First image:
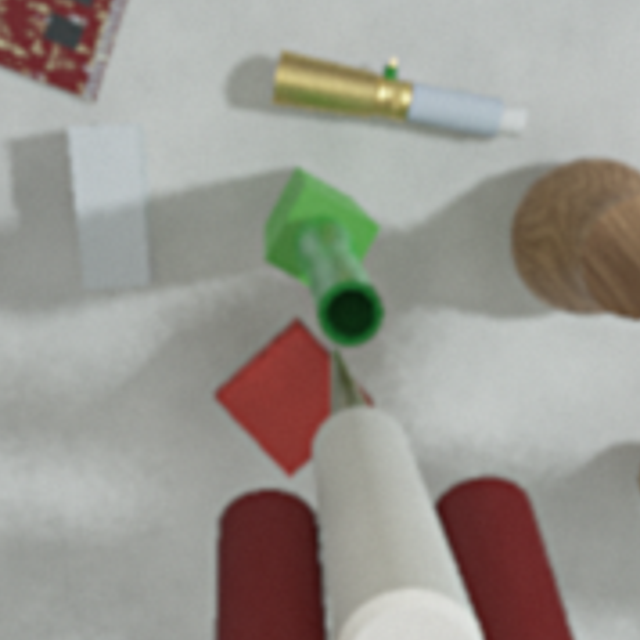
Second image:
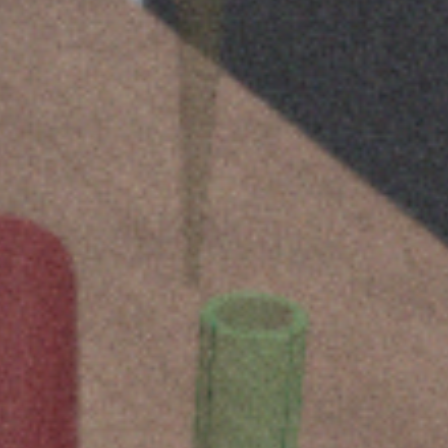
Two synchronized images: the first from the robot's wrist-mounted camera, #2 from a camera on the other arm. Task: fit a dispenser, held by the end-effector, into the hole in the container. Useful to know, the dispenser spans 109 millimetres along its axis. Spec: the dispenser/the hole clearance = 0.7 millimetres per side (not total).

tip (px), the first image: (335, 353)
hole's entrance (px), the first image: (350, 313)
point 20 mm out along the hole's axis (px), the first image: (359, 335)
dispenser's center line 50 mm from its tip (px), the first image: (357, 443)
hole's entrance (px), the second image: (253, 314)
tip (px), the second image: (192, 283)
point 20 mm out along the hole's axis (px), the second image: (266, 136)
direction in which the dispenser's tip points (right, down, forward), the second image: [-0.01, 0.92, 0.38]
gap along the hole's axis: 3 mm
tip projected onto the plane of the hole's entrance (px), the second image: (191, 308)
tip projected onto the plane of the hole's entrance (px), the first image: (335, 350)
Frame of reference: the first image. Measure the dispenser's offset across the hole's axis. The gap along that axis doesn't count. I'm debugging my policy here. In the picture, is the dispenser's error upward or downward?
Downward
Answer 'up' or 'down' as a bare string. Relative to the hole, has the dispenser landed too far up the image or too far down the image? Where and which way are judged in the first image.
down
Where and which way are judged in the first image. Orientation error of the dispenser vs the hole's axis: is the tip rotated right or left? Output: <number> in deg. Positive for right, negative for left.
0
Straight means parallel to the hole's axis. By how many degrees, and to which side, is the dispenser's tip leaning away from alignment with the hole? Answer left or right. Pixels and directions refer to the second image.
2 degrees, right
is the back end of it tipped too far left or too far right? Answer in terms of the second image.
left
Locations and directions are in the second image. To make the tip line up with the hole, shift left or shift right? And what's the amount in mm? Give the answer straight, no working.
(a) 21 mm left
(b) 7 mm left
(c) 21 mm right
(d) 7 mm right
d
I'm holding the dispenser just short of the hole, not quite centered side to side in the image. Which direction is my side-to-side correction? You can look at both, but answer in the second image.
Rightward.
